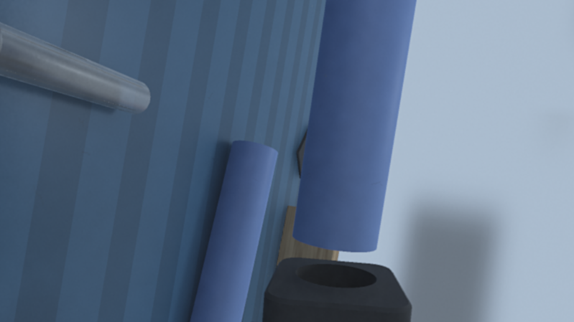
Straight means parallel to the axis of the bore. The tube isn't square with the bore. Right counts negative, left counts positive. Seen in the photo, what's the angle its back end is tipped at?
-4°

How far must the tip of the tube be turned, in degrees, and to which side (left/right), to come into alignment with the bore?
4 degrees, right

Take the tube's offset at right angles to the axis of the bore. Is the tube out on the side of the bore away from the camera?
No

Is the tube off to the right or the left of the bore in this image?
The left
